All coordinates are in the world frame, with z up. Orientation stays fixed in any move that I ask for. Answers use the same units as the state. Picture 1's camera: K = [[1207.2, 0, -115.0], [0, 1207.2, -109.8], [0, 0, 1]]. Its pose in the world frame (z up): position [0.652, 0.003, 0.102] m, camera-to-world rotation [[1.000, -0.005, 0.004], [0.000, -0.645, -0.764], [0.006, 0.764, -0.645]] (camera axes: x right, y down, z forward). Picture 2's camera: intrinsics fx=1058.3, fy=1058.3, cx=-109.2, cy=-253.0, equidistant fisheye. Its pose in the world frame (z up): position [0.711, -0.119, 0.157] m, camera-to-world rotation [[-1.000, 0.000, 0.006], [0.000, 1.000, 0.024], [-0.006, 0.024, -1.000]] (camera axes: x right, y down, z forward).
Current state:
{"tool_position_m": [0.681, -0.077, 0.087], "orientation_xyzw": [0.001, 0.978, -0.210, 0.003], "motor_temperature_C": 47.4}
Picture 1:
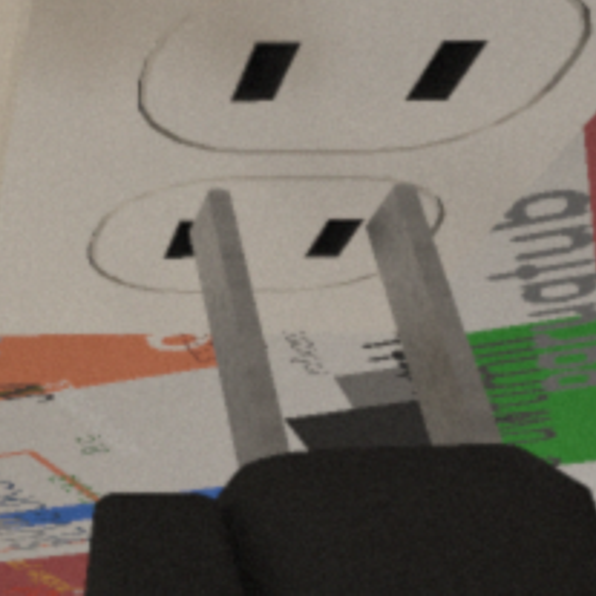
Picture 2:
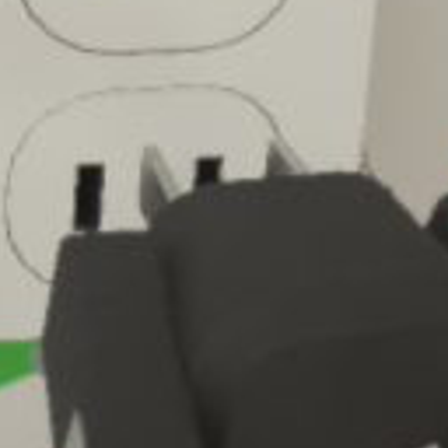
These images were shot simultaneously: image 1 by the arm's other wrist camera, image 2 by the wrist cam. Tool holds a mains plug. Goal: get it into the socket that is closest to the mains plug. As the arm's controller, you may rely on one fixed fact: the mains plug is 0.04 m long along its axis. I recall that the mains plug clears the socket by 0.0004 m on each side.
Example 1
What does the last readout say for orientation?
[0.001, 0.978, -0.210, 0.003]
